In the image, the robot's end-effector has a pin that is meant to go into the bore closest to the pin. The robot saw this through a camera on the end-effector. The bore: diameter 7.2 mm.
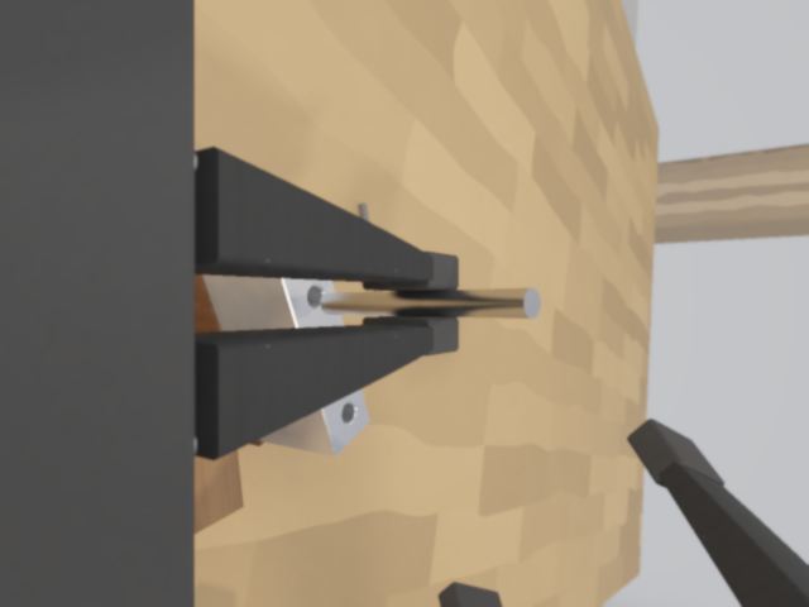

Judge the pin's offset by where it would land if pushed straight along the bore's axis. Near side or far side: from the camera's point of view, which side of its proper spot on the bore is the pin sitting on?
Near side
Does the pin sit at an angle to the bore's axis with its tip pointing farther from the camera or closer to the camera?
Farther
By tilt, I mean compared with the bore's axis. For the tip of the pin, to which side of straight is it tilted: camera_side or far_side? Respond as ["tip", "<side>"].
["tip", "far_side"]
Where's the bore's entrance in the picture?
(316, 296)
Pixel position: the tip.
(329, 303)
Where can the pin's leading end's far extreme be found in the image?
(337, 303)
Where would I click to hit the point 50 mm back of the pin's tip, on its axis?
(455, 303)
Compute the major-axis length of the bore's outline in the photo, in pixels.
22 px
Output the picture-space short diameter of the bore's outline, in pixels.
15 px
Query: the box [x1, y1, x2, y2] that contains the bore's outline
[308, 285, 323, 308]
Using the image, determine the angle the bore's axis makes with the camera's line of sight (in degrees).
48 degrees
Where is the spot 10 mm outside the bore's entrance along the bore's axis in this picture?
(340, 296)
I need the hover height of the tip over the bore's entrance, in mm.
8 mm
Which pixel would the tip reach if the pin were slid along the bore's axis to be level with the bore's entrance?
(308, 303)
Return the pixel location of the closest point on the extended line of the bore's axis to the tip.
(336, 296)
